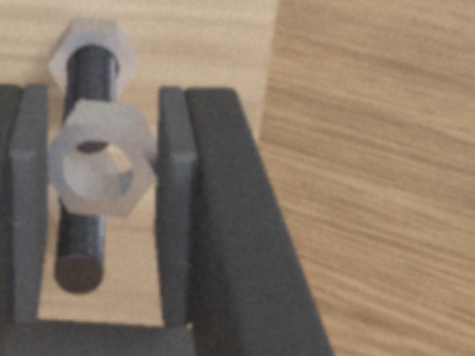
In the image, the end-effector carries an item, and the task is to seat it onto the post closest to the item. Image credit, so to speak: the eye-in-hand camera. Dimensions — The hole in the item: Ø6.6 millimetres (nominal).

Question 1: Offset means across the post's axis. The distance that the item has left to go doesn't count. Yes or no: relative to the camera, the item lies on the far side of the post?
No
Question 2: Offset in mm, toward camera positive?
3.2 mm
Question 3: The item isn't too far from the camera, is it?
No, it isn't.
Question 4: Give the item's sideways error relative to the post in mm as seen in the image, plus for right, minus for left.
+2.1 mm
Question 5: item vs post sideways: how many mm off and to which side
2.1 mm, right
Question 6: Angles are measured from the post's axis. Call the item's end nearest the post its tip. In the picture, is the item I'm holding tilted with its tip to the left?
No
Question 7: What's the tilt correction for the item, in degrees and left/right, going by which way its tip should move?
11° left
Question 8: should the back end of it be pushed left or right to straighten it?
right
